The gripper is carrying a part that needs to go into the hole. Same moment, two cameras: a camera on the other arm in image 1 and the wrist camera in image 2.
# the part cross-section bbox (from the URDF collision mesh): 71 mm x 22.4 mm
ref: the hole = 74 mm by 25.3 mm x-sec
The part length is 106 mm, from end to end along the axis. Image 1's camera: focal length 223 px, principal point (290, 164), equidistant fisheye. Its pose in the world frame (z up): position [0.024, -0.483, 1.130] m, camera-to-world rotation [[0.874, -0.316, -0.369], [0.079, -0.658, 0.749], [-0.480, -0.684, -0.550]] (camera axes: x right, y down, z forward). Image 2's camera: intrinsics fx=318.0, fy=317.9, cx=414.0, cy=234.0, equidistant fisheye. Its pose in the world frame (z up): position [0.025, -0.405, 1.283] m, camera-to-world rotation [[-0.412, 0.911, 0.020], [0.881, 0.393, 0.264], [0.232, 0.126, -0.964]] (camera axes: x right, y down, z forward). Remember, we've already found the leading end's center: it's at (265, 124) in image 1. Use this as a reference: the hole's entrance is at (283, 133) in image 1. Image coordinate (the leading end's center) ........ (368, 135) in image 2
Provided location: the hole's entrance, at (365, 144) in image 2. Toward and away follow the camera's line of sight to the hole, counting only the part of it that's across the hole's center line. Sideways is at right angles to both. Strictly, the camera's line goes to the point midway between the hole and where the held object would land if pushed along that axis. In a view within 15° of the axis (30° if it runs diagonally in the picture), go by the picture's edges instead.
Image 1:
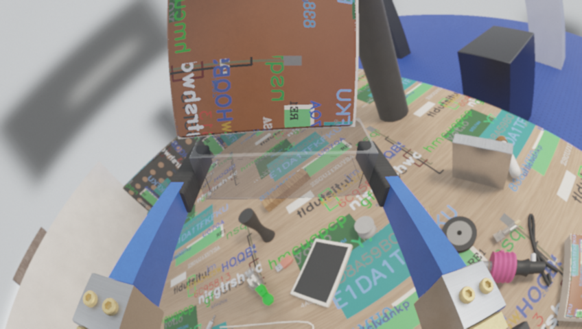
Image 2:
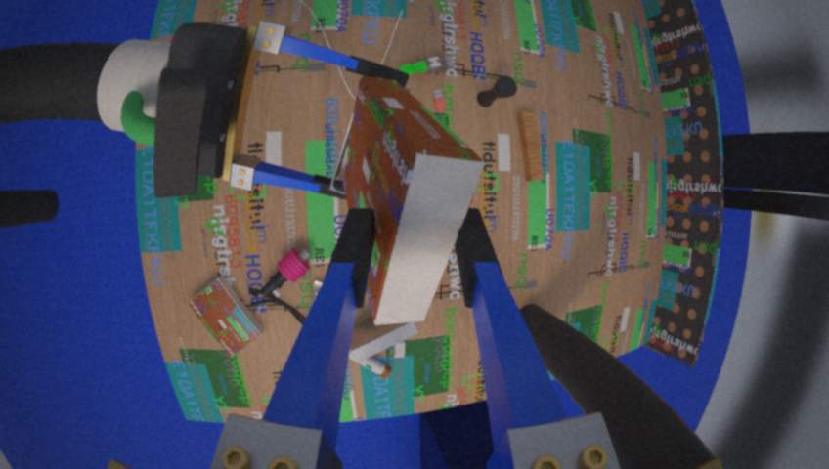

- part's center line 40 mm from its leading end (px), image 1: (262, 27)
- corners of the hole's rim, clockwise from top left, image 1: (208, 122), (357, 118), (374, 150), (192, 155)
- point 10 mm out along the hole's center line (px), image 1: (282, 113)
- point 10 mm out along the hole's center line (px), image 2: (363, 149)
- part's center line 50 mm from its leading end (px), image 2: (385, 174)
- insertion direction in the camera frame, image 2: [0.00, -0.55, 0.84]
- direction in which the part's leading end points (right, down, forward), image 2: [-0.28, -0.62, 0.74]
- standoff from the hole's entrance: 5 mm
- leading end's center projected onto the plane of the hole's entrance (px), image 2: (369, 133)
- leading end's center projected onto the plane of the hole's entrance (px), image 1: (266, 134)

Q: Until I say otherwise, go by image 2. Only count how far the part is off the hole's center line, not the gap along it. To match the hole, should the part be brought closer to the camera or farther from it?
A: Farther

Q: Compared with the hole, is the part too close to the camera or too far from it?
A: Too close

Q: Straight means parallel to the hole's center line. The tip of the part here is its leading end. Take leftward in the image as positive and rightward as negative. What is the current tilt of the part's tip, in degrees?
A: 18°

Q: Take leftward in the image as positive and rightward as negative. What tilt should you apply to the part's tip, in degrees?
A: -18°

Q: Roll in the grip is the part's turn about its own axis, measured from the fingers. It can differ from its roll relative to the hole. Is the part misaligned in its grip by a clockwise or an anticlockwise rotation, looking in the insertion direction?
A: Clockwise

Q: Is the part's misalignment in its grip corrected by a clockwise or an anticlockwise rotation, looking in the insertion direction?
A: Anticlockwise

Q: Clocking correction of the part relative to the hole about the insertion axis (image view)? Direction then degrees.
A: CW 9 deg
